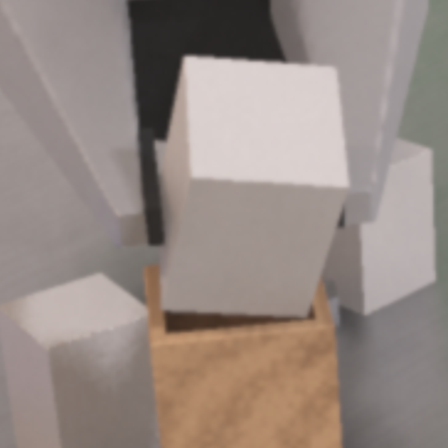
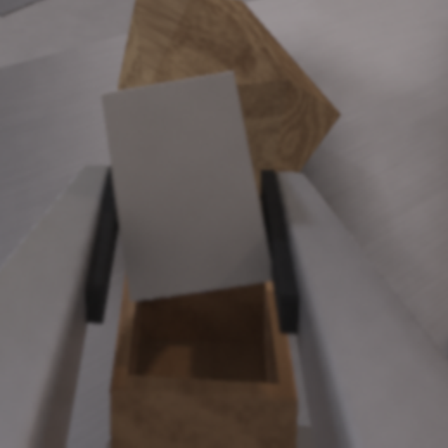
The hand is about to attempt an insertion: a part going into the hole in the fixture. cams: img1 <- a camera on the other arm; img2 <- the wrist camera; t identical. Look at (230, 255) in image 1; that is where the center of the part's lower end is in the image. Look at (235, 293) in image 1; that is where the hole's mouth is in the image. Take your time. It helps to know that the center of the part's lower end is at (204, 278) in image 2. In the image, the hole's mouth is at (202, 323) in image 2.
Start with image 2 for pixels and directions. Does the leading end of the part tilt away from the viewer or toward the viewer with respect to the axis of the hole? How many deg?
Toward, 29°

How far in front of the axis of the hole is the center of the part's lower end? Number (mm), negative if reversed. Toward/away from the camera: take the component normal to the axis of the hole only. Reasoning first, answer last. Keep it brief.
Image 2: leading end at (204, 278), hole at (202, 323)
Image 1: leading end at (230, 255), hole at (235, 293)
Let g be the gap along the axis, d the offset away from image 2's camera, and s the offset to the right in image 2
s ≈ 0.2 mm
In image 2 it looks 6.2 mm out along the axis: 0.76 g + 0.65 d = 6.2
In image 1 it looks 5.6 mm out along the axis: 0.9 g - 0.44 d - 0.01 s = 5.6
Solving: g = 6.9 mm, d = 1.4 mm
=> -1.4

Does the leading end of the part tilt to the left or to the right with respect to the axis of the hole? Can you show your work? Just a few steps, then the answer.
Leading end at (204, 278)
20 mm back along its center line: (181, 146)
If it were straight, that would be at (205, 162)
The difference has a component of 25.0 px to the left
At about 6.4 px/mm, that's 25.0 / 6.4 = 3.9 mm
Its upper end leans asin(3.9 / 20) = 11° that way, so its leading end points to the right
=> Right

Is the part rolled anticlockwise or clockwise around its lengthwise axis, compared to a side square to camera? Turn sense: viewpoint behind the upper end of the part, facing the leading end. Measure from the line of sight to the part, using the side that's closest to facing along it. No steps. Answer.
Clockwise
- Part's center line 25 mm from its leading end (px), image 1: (259, 143)
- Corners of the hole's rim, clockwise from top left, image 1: (159, 269), (300, 256), (316, 319), (165, 334)
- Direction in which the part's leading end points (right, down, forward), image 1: [-0.18, 0.54, 0.82]
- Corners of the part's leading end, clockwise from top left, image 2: (145, 276), (267, 258), (274, 281), (130, 302)
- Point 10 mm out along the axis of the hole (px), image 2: (202, 267)
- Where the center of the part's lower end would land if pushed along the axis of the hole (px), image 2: (203, 317)
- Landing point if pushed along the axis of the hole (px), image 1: (234, 298)
